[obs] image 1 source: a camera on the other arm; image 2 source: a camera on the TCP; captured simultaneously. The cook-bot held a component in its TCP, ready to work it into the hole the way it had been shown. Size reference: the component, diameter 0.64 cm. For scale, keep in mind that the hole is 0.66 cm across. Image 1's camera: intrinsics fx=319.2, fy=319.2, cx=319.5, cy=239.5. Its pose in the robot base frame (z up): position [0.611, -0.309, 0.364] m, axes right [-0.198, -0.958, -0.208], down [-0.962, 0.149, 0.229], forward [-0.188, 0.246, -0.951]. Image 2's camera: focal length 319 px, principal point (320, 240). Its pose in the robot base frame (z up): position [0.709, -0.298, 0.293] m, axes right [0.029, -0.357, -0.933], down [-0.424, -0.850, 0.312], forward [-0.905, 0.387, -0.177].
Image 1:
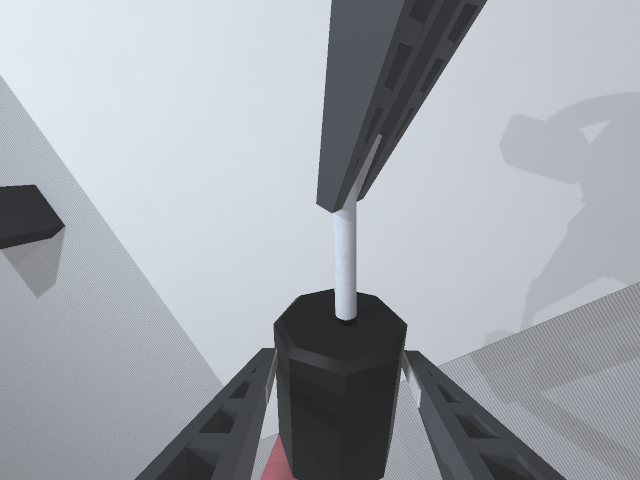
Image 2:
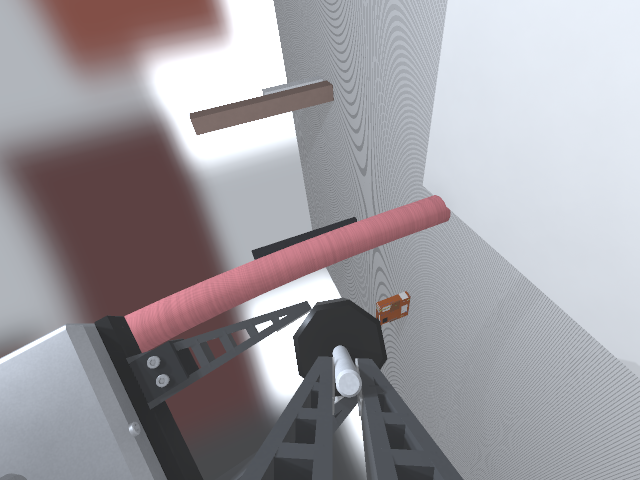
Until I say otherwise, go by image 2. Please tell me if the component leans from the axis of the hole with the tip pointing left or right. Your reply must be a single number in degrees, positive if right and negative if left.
0.5
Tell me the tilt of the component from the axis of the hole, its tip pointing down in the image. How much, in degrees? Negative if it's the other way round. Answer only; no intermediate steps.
3.3
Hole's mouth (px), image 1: (348, 319)
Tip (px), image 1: (346, 315)
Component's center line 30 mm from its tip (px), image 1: (344, 220)
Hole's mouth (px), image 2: (342, 353)
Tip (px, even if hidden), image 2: (340, 353)
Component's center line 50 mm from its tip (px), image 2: (347, 378)
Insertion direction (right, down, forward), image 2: [0.02, 0.16, 0.99]
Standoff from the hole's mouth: 1.7 mm
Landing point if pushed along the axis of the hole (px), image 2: (340, 352)
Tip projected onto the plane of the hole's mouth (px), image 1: (345, 320)
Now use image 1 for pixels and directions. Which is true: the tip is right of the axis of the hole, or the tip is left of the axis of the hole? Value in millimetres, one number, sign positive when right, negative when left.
-0.7
